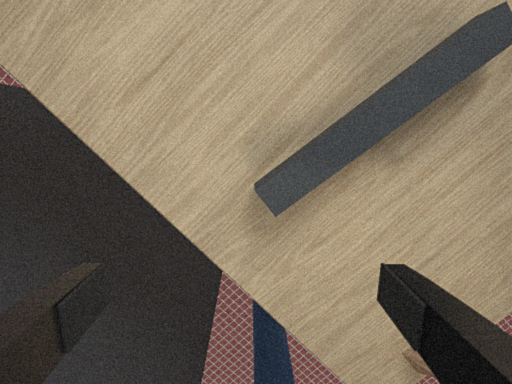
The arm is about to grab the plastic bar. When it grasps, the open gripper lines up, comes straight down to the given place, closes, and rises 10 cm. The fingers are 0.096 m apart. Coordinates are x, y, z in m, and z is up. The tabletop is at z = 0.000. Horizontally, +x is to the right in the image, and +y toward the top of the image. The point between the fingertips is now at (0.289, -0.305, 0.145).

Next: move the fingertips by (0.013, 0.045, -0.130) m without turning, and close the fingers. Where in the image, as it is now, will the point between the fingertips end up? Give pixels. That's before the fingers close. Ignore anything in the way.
(264, 140)

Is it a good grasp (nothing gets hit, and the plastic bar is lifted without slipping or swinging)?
No
